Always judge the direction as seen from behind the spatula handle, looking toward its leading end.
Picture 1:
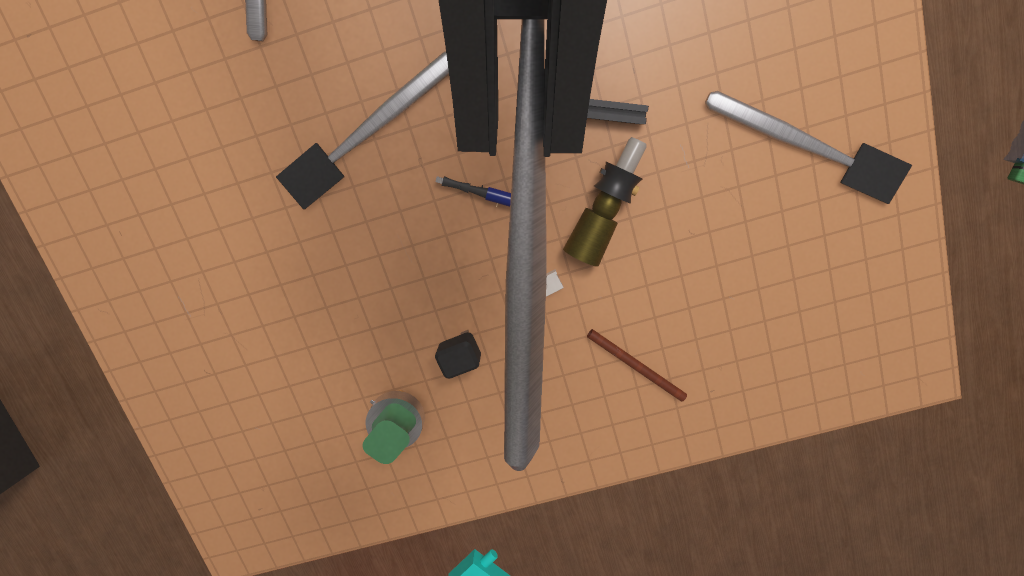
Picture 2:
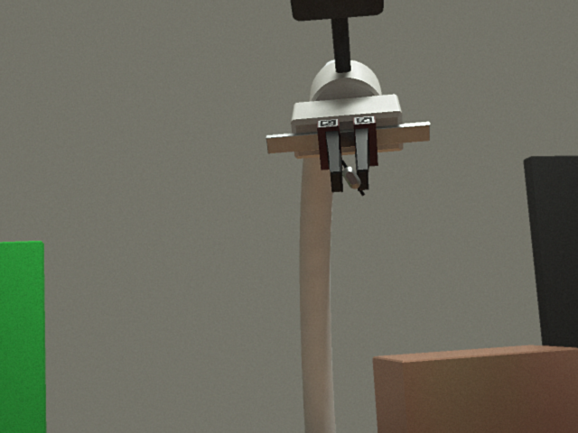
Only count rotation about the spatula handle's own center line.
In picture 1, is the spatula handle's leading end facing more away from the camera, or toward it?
Away
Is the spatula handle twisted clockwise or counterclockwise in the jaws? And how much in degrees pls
28° clockwise
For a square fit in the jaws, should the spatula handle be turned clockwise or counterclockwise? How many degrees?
28° counterclockwise
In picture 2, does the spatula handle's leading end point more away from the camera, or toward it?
Toward
